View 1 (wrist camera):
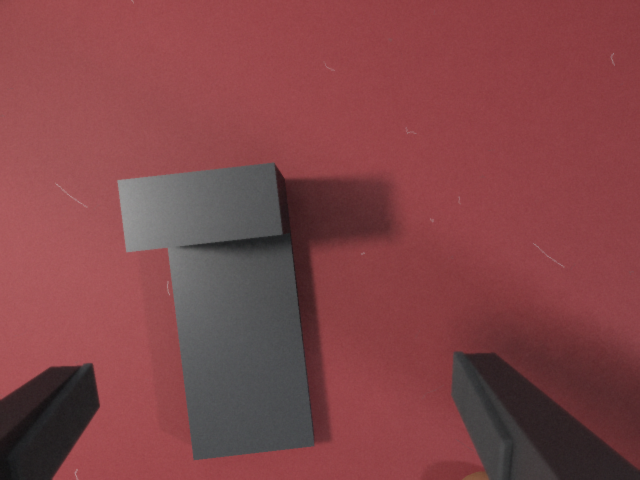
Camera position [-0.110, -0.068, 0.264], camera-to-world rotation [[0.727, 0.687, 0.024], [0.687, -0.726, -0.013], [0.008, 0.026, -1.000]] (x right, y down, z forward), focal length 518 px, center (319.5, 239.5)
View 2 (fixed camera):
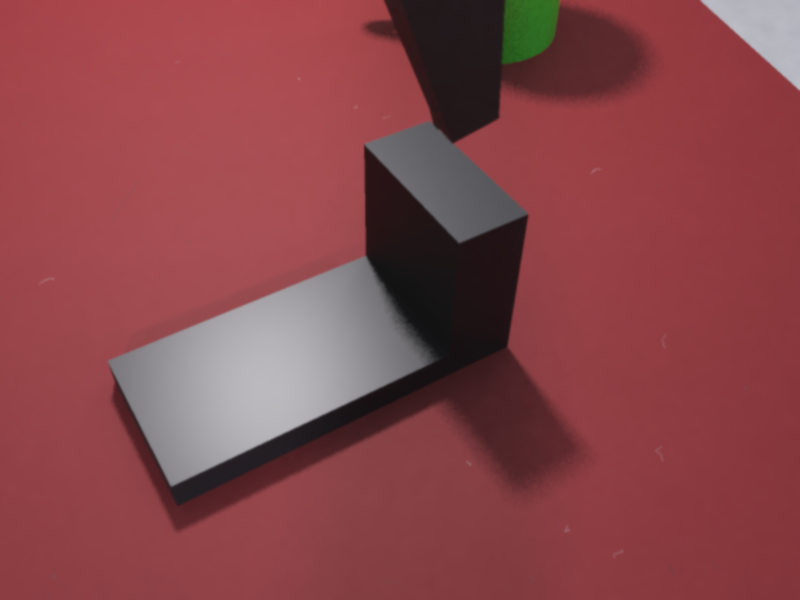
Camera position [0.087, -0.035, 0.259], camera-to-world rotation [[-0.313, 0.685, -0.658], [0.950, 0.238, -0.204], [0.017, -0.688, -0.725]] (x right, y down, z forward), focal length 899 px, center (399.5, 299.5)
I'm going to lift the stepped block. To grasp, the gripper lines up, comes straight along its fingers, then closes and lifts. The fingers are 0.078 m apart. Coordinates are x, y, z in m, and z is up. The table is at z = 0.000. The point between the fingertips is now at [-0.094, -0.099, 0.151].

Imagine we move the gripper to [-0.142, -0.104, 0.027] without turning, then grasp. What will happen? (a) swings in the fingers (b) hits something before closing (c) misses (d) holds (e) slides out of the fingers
d

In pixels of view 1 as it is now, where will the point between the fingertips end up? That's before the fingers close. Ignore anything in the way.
[210, 236]

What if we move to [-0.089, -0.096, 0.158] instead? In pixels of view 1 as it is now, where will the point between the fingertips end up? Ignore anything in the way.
[299, 395]

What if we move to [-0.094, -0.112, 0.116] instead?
[252, 376]

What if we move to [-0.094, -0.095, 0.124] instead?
[292, 339]

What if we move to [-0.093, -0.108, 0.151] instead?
[247, 412]
